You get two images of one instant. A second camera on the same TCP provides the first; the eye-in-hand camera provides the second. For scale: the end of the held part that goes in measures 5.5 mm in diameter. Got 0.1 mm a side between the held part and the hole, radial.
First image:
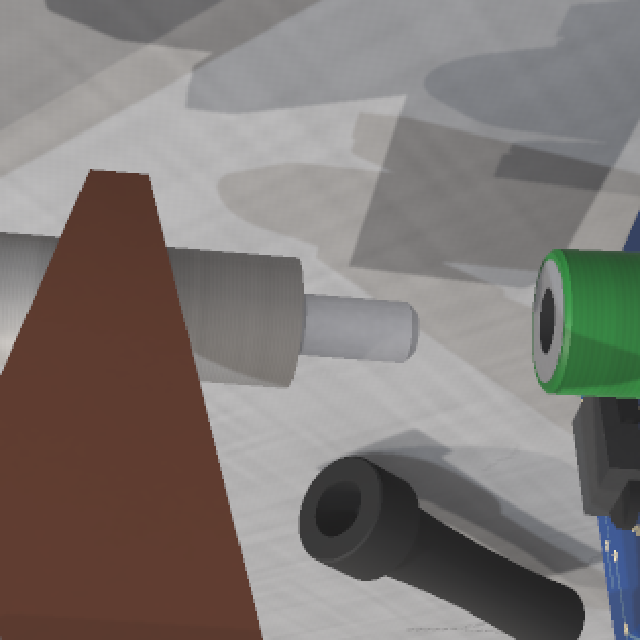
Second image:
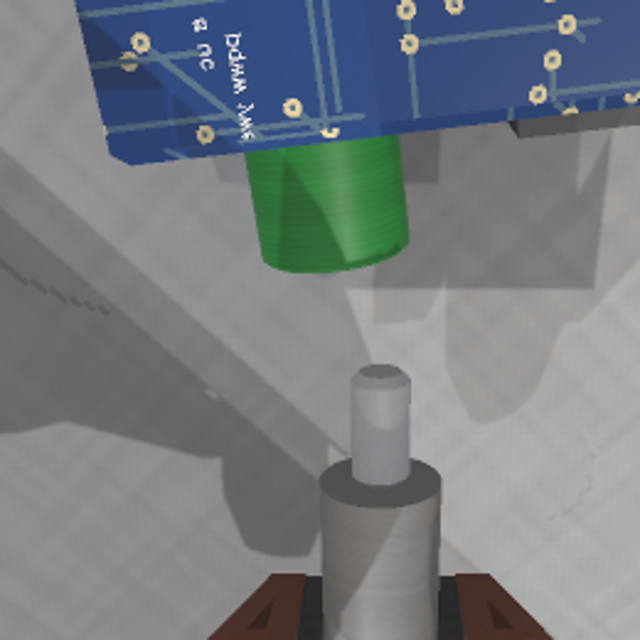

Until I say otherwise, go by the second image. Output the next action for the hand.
Tilt the held part's back end 6.6° to the right, pivoting on its tip. Shift the held part 2 mm to the left. Then push it straight in.
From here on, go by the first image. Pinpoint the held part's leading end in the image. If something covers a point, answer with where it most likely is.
(413, 332)
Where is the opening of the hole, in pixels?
(547, 321)
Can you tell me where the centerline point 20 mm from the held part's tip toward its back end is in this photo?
(191, 314)
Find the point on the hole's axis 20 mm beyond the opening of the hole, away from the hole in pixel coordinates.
(317, 310)
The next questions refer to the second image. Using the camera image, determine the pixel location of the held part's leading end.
(380, 371)
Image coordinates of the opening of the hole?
(336, 251)
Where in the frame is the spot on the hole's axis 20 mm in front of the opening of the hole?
(364, 457)
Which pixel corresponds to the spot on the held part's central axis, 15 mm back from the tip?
(380, 517)
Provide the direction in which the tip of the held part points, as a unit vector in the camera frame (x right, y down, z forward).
[0.00, -0.91, -0.42]
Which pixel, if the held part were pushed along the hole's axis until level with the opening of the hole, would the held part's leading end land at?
(365, 249)
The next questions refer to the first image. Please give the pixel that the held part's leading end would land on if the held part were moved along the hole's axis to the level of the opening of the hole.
(541, 339)
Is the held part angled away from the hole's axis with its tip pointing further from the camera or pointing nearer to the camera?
Further
